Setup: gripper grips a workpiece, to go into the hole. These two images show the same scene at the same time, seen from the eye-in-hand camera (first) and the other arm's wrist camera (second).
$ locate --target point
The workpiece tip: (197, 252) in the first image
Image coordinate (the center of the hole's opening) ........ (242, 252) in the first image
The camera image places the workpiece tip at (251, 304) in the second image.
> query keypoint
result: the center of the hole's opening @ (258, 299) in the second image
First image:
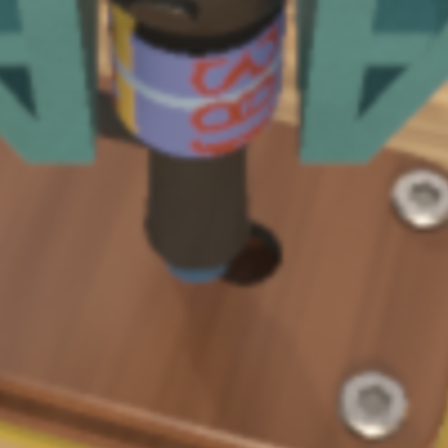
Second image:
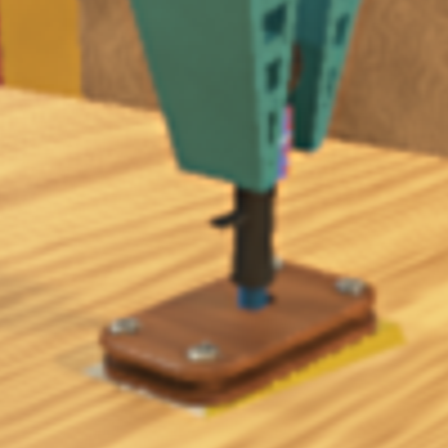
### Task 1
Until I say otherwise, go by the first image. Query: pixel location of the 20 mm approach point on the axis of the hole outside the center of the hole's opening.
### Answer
(264, 96)
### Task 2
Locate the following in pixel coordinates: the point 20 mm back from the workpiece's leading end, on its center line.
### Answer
(197, 125)
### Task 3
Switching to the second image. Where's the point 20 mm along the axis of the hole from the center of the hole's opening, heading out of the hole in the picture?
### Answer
(252, 192)
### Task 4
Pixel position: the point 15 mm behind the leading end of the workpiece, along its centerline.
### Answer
(253, 227)
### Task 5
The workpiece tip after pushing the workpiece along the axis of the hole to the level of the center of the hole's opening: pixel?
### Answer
(252, 306)
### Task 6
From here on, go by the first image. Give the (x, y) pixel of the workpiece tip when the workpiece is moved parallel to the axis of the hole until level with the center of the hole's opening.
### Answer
(196, 256)
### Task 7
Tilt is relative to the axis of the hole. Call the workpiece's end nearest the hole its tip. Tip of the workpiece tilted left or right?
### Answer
Right
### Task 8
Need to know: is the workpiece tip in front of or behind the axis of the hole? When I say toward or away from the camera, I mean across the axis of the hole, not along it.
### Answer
In front
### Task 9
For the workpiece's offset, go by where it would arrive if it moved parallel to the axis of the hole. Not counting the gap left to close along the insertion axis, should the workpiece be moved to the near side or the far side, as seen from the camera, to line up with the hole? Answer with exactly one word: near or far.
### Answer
far
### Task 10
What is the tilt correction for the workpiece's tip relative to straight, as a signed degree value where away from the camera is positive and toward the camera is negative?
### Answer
-8°
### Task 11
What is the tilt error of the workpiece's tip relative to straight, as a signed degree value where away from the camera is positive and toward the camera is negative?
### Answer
+8°
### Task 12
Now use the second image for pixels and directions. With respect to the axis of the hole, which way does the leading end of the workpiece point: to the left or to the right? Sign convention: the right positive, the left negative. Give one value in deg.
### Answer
-5
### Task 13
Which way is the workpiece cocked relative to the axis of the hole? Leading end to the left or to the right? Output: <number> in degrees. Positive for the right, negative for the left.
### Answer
-5
